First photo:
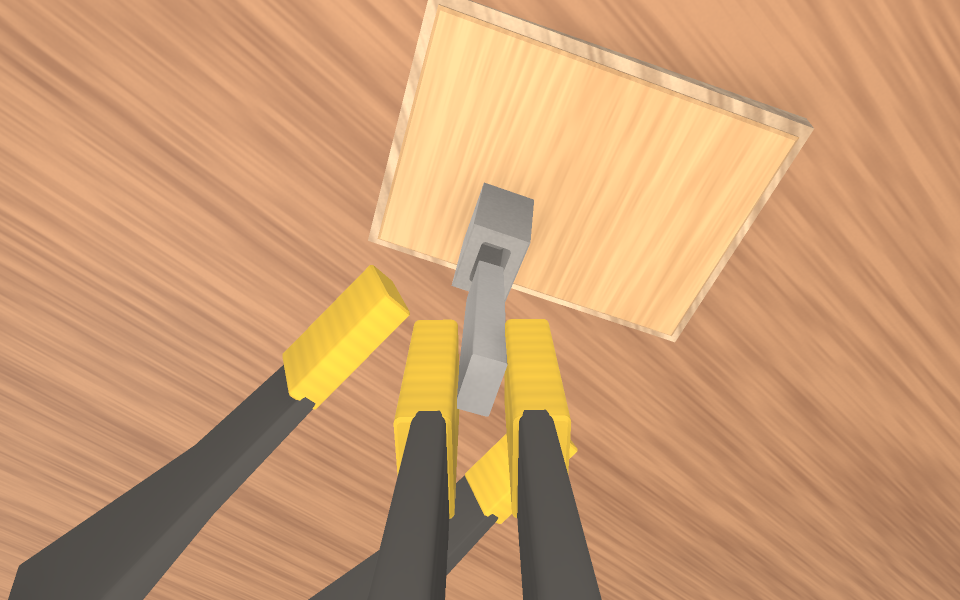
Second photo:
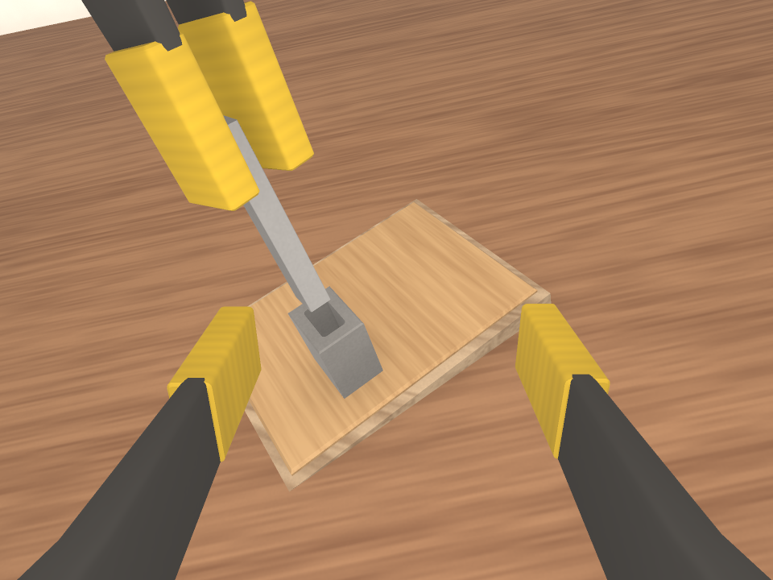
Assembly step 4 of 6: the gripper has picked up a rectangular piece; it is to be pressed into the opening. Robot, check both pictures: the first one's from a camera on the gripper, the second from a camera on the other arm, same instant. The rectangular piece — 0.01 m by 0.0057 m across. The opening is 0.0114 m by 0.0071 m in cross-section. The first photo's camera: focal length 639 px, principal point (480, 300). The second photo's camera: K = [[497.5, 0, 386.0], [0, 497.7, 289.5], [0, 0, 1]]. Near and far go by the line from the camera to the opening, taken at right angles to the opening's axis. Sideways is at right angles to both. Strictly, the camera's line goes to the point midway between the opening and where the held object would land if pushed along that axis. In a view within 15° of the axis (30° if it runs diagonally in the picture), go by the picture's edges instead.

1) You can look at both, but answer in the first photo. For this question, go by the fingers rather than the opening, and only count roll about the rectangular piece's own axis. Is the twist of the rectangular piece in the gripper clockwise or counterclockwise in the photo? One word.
clockwise
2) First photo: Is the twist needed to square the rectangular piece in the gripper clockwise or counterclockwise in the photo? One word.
counterclockwise
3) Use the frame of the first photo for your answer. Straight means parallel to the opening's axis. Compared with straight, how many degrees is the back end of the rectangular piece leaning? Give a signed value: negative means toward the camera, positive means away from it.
-13°
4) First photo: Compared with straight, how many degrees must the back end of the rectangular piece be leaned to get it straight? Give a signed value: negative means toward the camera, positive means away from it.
+13°
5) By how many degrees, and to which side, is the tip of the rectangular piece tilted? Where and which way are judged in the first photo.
3° to the left
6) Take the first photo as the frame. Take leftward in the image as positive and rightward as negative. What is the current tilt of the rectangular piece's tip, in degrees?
3°
